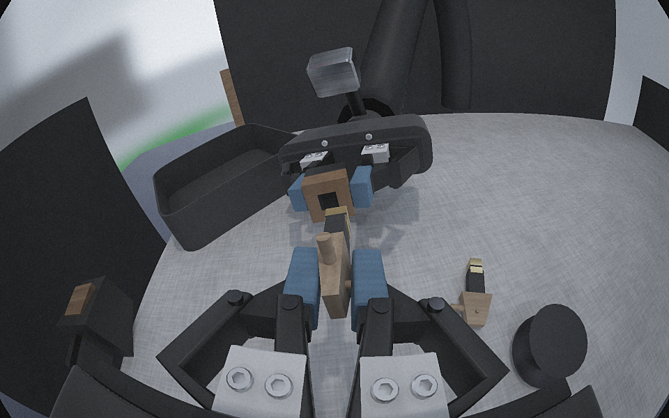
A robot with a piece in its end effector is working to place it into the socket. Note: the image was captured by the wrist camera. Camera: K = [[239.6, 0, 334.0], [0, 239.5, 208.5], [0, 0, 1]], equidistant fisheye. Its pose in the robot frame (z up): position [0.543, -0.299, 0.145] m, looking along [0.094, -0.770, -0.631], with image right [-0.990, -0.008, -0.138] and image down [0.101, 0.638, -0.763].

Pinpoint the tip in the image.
(338, 215)
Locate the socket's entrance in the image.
(328, 201)
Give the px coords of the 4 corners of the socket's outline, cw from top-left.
(317, 195), (335, 191), (339, 207), (321, 210)
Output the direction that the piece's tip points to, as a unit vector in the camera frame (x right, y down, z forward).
[0.03, -0.50, 0.87]
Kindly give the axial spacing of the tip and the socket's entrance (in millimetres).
14
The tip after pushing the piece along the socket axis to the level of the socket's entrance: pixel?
(338, 200)
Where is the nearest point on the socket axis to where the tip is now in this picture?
(326, 216)
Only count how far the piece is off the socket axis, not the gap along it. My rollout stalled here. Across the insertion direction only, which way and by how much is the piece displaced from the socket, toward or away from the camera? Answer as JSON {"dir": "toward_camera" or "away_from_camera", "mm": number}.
{"dir": "toward_camera", "mm": 1}
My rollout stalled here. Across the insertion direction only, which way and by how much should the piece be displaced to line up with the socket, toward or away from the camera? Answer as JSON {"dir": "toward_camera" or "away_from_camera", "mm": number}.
{"dir": "away_from_camera", "mm": 1}
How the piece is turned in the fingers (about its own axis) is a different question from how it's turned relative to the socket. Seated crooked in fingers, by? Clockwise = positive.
-13°
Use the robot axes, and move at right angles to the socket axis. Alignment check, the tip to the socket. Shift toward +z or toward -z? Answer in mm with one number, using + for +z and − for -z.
0
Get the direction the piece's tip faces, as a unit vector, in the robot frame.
[0.00, -0.99, -0.17]
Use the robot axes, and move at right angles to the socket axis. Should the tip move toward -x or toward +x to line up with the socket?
+x
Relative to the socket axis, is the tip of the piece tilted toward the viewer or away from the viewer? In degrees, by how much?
0°
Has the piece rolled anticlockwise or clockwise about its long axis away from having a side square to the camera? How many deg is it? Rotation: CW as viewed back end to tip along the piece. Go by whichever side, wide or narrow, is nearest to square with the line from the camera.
13° anticlockwise
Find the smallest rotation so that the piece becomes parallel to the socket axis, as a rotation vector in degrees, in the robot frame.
[-1, 0, 0]
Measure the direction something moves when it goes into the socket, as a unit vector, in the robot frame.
[0.00, -0.99, -0.16]
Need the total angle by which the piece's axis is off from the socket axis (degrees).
1
